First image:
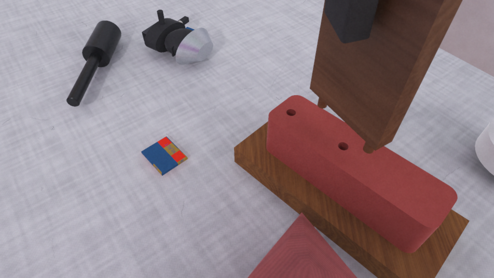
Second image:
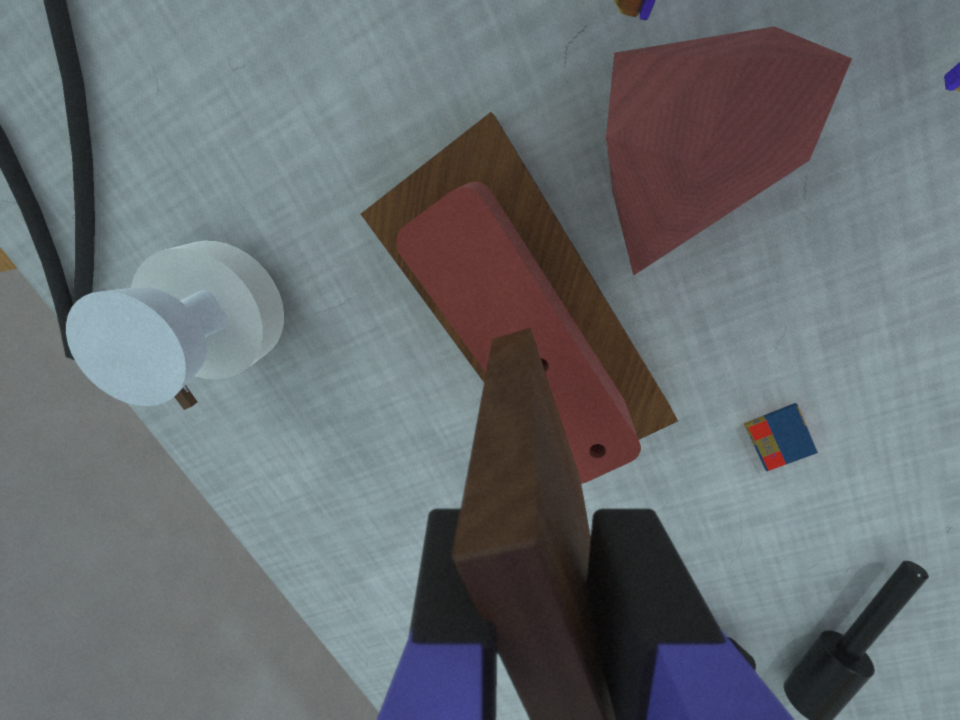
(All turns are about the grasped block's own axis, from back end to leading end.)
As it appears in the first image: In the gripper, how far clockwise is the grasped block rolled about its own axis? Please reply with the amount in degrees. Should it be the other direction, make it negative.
-20

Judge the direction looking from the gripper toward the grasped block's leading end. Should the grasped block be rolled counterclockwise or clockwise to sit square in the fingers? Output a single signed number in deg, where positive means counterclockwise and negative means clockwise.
-20

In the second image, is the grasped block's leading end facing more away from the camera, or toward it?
Away

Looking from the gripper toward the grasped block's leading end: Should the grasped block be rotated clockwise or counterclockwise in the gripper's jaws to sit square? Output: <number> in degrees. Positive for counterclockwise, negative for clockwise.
-20

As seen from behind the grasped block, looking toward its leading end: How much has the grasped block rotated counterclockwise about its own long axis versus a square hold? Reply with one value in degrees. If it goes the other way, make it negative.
20
